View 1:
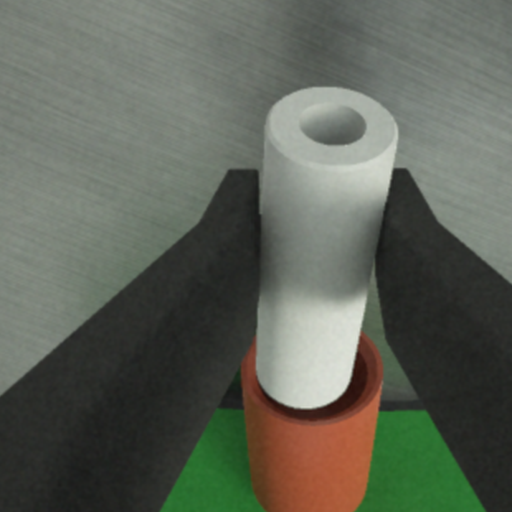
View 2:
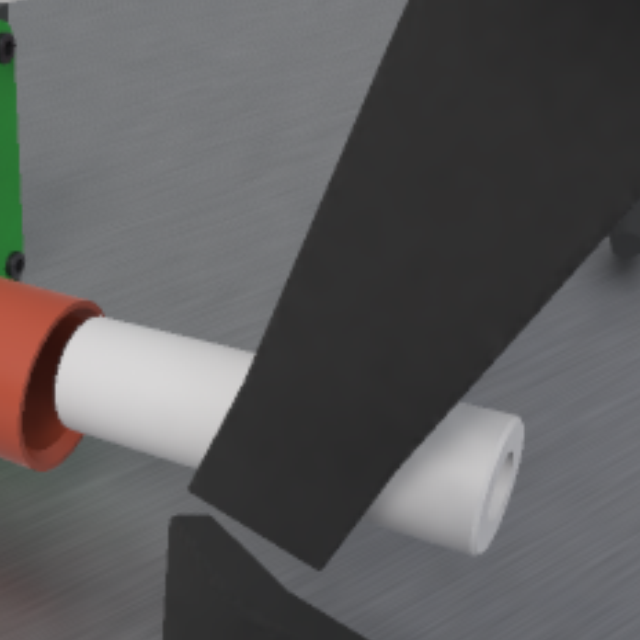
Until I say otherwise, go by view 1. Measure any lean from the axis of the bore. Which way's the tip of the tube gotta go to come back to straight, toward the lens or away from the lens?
Toward

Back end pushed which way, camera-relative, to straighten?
Away from the camera.

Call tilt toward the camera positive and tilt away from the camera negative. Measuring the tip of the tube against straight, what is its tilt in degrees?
-4°

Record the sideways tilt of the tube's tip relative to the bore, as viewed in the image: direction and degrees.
Left, 3°

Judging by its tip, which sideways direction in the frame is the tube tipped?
Left

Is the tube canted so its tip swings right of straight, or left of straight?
Left

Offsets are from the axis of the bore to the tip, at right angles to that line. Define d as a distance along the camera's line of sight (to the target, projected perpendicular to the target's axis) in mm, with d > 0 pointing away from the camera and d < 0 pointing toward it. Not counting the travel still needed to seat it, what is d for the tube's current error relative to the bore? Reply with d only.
-2.8

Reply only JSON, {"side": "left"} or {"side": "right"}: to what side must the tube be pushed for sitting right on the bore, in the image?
{"side": "right"}

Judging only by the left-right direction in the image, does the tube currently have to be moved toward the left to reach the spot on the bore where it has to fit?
No
